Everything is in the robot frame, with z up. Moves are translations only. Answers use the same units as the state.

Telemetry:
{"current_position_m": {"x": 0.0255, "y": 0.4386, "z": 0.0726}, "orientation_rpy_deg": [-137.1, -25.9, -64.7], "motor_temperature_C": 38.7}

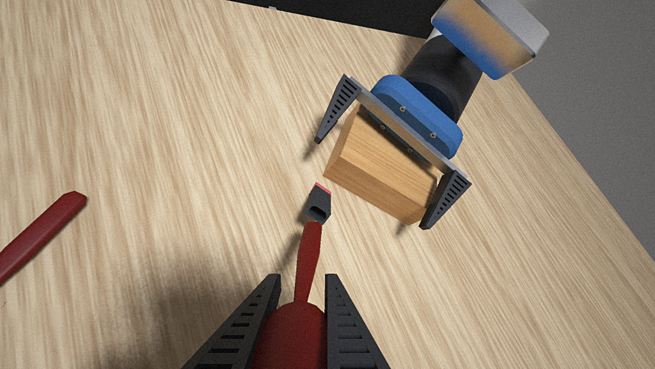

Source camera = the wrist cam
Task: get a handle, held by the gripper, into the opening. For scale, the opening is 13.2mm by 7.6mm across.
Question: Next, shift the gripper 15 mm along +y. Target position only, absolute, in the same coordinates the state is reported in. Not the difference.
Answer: {"x": 0.0255, "y": 0.4536, "z": 0.0726}
